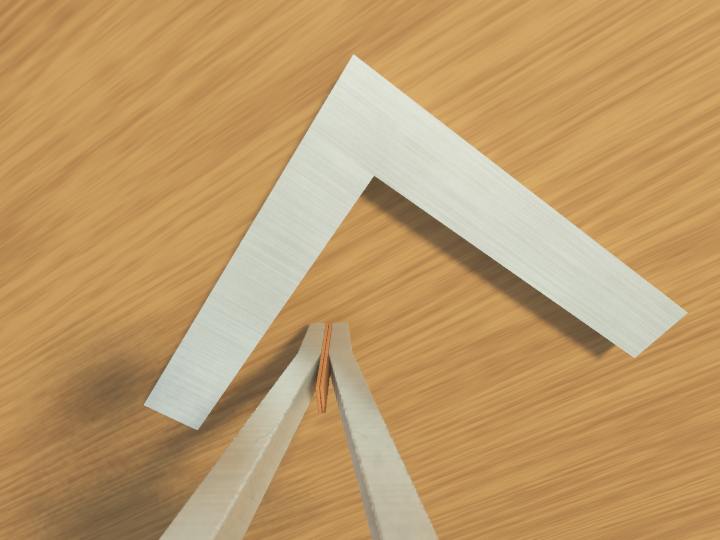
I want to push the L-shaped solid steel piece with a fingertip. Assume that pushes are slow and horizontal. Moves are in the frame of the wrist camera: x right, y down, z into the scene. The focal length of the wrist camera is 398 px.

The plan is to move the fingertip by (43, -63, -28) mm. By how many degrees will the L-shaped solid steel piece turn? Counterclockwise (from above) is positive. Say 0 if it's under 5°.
0

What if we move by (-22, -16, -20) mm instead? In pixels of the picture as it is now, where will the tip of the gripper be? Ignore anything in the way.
(258, 296)

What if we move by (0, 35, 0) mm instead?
(329, 425)
